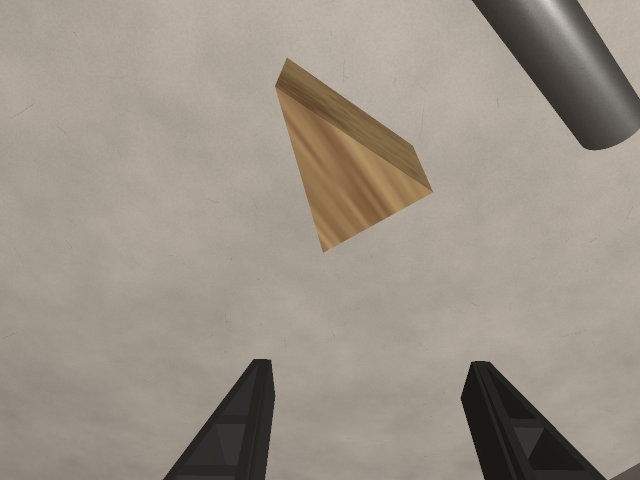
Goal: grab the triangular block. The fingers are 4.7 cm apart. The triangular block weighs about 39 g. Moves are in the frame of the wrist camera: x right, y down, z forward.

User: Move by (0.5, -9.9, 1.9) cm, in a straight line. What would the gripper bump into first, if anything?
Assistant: Nothing
